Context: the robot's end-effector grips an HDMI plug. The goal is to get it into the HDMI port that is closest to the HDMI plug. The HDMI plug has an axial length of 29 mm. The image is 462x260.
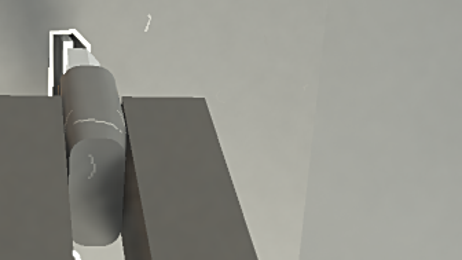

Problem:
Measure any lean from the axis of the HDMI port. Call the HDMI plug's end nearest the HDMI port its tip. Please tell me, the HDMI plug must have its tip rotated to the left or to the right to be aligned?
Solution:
To the left.
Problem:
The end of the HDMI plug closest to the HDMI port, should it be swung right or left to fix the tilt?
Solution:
It should be swung left.
